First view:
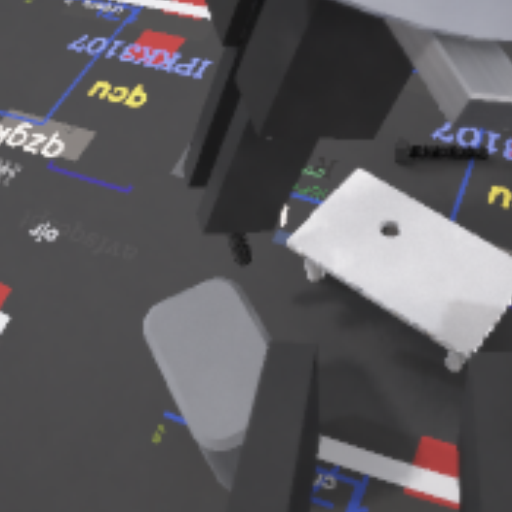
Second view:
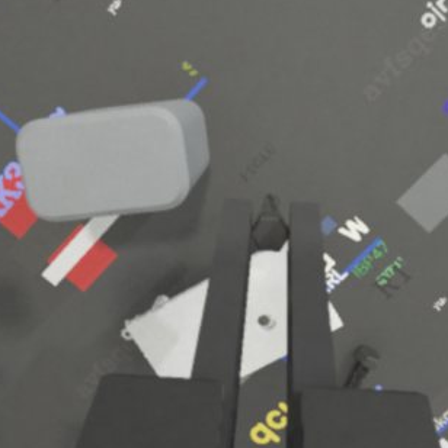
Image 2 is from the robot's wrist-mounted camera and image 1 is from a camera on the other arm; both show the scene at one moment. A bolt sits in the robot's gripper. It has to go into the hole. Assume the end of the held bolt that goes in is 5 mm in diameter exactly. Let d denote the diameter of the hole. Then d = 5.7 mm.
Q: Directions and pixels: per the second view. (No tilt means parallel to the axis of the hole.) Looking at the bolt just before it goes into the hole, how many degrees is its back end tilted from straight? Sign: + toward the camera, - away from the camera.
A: +3°

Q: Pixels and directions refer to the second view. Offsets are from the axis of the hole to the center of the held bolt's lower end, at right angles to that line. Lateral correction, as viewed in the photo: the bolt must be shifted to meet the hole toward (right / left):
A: Left

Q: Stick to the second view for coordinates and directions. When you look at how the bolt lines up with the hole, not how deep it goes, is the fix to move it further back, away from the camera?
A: Yes
